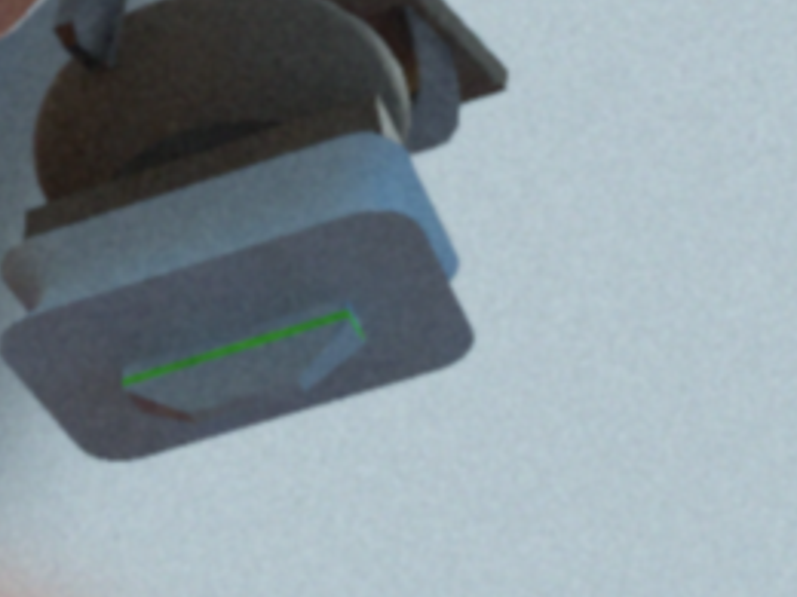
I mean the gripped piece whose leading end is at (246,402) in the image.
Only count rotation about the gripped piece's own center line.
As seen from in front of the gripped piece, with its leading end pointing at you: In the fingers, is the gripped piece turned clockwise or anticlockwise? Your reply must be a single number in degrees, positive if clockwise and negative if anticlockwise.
15.1
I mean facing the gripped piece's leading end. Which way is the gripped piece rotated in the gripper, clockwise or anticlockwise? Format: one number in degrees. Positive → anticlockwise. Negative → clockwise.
-15.1
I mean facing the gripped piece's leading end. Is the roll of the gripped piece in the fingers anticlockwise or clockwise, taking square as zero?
Clockwise
